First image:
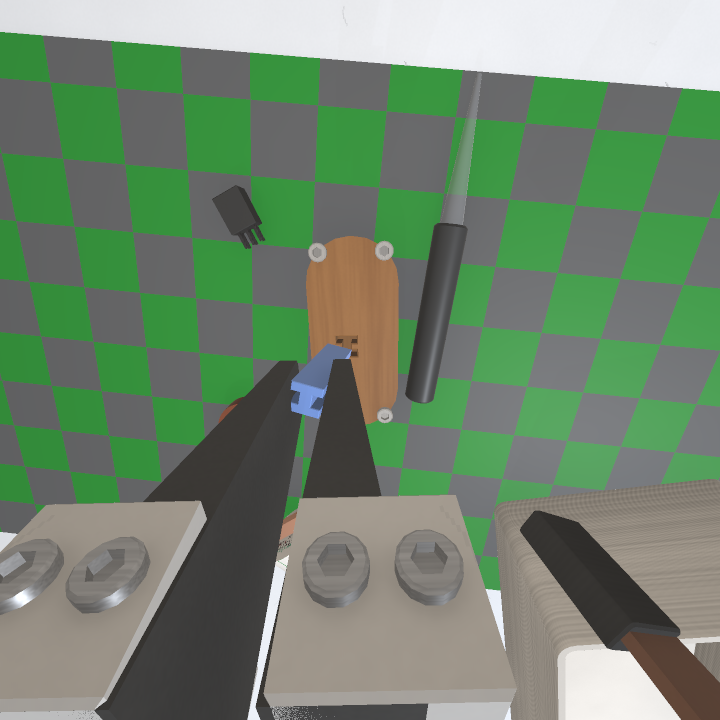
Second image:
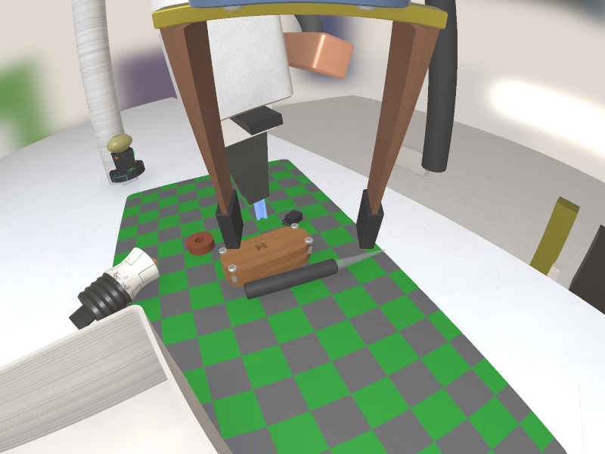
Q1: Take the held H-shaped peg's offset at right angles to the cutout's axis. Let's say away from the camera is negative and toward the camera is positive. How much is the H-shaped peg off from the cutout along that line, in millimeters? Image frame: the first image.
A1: +3.5 mm

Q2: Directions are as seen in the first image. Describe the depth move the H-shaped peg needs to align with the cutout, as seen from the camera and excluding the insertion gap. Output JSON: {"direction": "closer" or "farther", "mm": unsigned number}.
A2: {"direction": "farther", "mm": 3.5}

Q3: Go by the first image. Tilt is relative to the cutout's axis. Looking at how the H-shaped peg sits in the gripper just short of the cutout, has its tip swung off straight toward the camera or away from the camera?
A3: Its tip has swung 3° toward the camera.

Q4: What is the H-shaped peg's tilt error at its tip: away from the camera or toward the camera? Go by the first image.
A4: The tip is off by 3° toward the camera.

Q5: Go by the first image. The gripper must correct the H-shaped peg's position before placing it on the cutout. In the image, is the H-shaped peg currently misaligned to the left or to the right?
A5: To the left

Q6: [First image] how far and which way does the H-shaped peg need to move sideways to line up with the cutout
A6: 1.7 mm right

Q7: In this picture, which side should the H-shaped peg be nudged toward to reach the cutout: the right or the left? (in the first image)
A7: It should be nudged toward the right.

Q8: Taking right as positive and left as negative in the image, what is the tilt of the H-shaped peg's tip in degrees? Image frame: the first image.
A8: 6°

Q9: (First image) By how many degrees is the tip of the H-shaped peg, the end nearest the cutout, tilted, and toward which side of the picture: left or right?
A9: 6° to the right

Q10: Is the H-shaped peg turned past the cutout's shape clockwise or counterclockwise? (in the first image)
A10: clockwise

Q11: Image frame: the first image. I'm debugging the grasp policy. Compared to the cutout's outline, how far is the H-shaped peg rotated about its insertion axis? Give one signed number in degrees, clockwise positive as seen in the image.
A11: 14°

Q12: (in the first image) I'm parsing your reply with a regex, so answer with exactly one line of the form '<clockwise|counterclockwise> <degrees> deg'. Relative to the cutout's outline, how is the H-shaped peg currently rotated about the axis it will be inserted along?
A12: clockwise 14 deg

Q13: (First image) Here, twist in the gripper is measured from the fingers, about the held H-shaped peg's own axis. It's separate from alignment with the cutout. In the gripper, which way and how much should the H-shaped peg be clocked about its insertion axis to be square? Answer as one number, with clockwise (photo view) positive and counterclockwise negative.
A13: -14°

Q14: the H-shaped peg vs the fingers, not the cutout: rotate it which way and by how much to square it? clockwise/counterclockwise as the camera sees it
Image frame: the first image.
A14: counterclockwise, 14°

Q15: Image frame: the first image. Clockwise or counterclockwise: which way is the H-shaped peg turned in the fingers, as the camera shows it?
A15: clockwise
